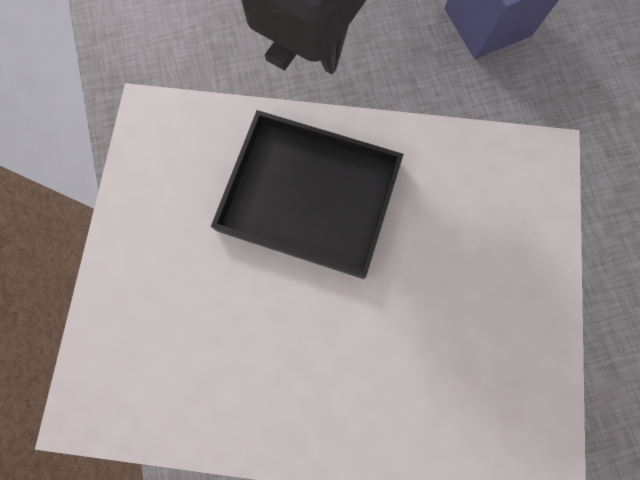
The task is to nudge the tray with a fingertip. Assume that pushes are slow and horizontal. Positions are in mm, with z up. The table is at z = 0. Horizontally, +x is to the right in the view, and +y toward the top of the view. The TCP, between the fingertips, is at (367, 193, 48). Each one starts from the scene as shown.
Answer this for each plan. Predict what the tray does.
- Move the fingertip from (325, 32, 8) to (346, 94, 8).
It slides along with almost no turn.
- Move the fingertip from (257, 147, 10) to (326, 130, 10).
It slides, and turns clockwise by about 10° (seen from above).
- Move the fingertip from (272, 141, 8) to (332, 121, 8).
It slides, and turns clockwise by about 10° (seen from above).
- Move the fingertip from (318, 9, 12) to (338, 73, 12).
It slides along with almost no turn.
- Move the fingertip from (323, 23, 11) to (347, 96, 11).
It slides along with almost no turn.
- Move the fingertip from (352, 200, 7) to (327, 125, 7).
It slides, and turns counterclockwise by about 20° (seen from above).
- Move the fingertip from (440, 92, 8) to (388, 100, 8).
It slides along with almost no turn.
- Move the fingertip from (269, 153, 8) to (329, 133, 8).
It slides, and turns clockwise by about 10° (seen from above).
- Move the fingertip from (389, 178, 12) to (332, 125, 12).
It slides, and turns counterclockwise by about 20° (seen from above).
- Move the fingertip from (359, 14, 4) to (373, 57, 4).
It slides, and turns counterclockwise by about 10° (seen from above).
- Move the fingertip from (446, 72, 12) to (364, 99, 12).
It slides along with almost no turn.
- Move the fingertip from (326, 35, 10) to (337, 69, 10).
It slides along with almost no turn.
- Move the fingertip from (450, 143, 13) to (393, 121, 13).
It slides along with almost no turn.
